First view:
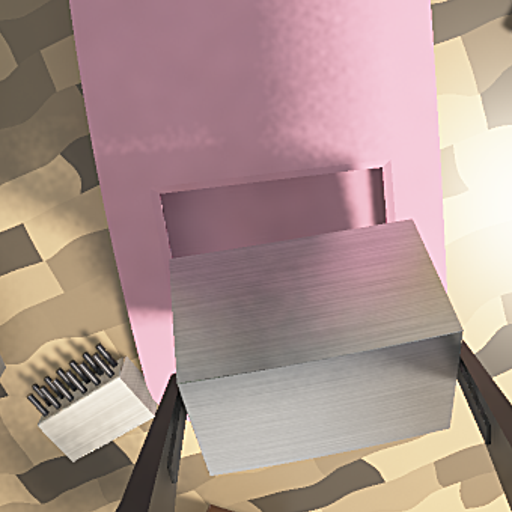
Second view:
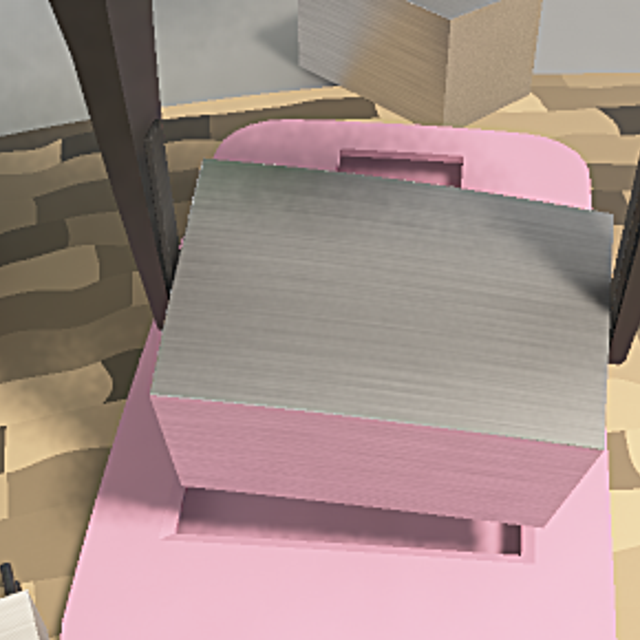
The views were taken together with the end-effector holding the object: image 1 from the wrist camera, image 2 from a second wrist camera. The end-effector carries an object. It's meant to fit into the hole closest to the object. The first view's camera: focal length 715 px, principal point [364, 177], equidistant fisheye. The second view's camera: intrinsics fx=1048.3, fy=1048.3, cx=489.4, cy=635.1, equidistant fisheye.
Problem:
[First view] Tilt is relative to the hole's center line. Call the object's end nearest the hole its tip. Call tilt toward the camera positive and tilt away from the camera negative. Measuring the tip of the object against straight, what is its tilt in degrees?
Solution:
+19.3°
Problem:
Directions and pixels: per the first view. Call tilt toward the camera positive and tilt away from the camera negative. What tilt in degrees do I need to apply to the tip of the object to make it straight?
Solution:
-19.3°
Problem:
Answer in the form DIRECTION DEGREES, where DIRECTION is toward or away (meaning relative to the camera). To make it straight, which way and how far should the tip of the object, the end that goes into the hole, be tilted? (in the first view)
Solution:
away 19.3
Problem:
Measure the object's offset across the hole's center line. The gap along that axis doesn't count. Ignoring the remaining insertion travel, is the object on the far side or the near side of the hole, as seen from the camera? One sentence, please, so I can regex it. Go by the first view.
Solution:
It is on the far side.
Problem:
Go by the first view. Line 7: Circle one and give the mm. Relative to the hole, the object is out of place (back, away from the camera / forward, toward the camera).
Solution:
Back, away from the camera, 4 mm
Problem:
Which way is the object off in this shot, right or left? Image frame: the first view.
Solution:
It's off to the right.
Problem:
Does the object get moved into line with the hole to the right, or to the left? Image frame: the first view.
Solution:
left
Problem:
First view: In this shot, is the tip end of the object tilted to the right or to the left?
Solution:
It's tilted to the left.
